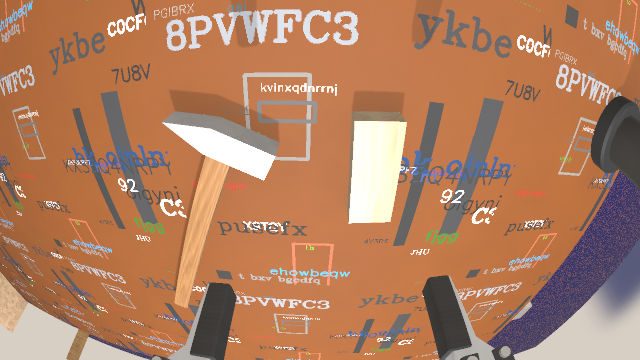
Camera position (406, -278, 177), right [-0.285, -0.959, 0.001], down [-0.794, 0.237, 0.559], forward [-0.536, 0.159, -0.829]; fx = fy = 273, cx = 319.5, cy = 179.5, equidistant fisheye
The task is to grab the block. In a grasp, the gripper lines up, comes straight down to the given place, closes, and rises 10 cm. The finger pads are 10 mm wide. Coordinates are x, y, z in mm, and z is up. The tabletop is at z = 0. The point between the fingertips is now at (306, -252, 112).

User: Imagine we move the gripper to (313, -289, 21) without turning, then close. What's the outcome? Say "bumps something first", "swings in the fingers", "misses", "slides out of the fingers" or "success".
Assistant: misses

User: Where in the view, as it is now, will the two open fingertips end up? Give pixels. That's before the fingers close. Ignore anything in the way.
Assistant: (311, 157) and (435, 154)

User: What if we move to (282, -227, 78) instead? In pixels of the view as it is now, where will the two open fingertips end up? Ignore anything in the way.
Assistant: (230, 270) and (370, 269)

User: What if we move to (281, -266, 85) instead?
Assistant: (287, 272) and (435, 264)

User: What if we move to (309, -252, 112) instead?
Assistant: (229, 288) and (422, 282)

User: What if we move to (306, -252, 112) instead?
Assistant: (234, 291) and (424, 285)
